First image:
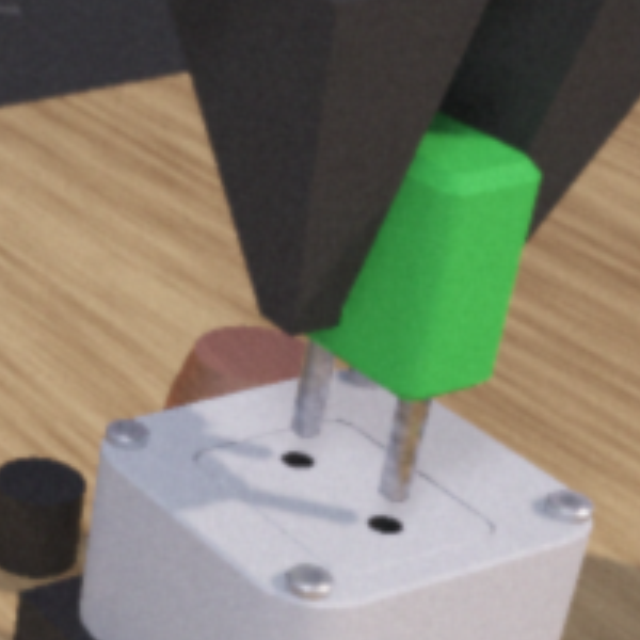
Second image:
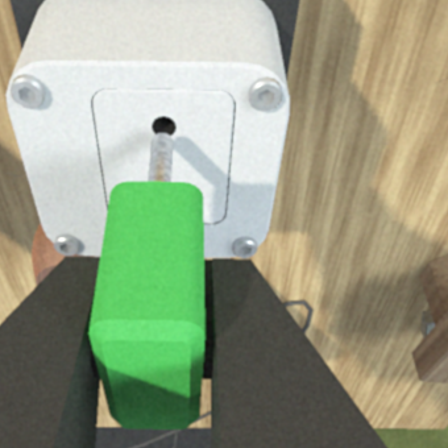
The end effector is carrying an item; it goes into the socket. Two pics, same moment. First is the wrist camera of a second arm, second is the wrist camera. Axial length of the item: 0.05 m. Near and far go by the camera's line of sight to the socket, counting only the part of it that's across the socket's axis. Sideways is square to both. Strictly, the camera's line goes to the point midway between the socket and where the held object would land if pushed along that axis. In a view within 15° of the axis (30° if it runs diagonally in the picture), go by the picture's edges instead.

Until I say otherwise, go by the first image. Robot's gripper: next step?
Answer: It's lined up and straight, so push it straight in.
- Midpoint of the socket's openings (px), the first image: (340, 491)
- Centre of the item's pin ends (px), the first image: (347, 463)
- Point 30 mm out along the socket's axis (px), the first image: (379, 303)
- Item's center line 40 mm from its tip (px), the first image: (401, 201)
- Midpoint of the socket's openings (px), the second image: (165, 165)
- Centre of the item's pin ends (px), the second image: (163, 179)
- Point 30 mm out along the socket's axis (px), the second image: (158, 268)
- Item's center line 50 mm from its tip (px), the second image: (150, 388)
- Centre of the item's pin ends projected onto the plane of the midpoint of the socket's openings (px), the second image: (164, 164)
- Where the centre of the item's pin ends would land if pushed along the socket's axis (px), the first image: (341, 492)
